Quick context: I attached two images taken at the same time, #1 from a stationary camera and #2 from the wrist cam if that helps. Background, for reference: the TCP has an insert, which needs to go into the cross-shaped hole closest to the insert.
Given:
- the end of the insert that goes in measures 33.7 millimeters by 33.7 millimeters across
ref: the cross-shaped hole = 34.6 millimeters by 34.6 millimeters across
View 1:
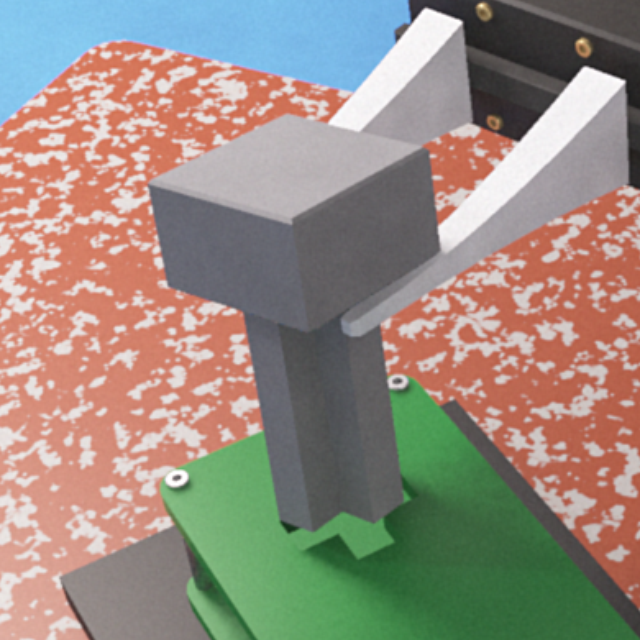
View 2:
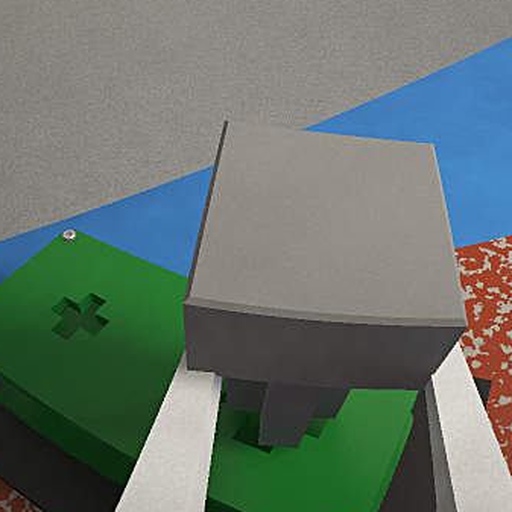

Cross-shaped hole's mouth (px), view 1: (349, 508)
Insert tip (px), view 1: (341, 497)
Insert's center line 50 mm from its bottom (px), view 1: (315, 330)
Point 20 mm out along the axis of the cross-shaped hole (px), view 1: (339, 454)
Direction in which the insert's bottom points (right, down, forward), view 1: [0.05, 0.88, 0.48]
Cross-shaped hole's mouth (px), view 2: (275, 405)
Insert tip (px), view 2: (281, 399)
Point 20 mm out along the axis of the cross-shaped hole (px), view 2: (272, 372)
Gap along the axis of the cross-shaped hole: 3.4 mm
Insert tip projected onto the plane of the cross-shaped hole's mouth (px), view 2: (281, 404)
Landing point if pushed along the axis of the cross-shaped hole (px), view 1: (343, 506)

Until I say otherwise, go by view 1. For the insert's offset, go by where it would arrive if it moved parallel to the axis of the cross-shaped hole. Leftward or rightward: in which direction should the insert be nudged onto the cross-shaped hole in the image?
Rightward

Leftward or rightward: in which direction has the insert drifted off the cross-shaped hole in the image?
Leftward

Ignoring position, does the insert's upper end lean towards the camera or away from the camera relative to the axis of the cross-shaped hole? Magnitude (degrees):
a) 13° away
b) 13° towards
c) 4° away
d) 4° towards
a

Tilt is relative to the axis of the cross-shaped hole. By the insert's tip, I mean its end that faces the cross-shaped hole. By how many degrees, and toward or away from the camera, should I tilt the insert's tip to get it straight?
13 degrees, away from the camera.

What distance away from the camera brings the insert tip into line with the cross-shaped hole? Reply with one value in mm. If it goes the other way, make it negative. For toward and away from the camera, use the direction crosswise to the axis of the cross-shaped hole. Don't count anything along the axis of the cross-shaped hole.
-1.2

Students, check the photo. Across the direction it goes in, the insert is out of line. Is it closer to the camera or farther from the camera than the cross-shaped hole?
Farther

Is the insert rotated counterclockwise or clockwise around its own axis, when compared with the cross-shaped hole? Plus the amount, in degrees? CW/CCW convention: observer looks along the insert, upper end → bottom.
Counterclockwise, 22°

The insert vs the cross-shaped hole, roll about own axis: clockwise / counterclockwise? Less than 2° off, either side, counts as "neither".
Counterclockwise
